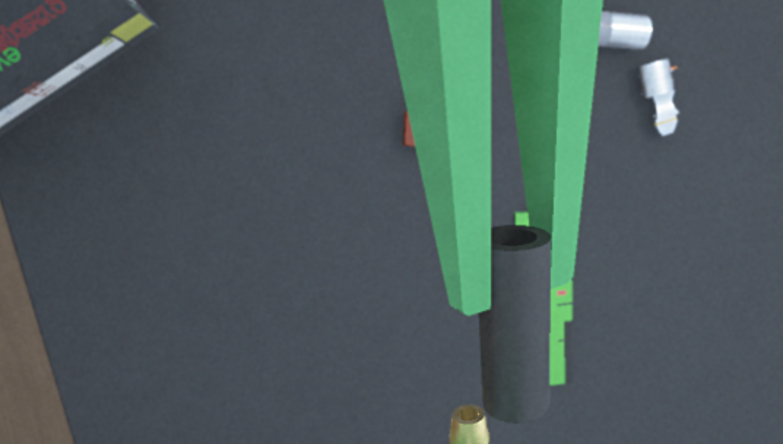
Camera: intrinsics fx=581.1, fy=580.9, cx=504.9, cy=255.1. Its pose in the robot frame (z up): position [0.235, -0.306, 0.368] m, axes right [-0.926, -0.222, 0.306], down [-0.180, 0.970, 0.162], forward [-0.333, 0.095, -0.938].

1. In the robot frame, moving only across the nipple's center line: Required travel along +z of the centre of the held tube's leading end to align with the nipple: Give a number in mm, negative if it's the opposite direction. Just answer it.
-2.6
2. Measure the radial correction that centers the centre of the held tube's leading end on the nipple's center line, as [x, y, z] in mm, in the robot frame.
[9.6, 2.4, -2.6]
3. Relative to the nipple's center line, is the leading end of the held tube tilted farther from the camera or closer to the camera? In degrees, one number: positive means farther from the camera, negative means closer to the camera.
0.5
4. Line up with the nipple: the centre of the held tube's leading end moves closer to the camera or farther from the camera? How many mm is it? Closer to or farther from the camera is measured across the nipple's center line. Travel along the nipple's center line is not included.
0.3 mm closer
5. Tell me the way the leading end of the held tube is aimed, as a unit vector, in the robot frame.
[-0.31, 0.93, -0.20]
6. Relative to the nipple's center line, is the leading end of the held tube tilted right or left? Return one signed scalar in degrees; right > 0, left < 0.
1.4
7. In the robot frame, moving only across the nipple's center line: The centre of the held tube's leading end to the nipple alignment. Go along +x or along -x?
+x
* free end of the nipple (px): (468, 414)
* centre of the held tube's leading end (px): (516, 402)
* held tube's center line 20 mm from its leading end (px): (514, 320)
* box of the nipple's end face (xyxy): [452, 404, 484, 424]
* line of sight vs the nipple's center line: 53.3°
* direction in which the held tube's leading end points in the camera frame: [0.02, 0.93, 0.38]
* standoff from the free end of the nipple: 2.6 mm
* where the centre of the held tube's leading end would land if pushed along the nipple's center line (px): (516, 412)
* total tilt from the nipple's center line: 1.5°
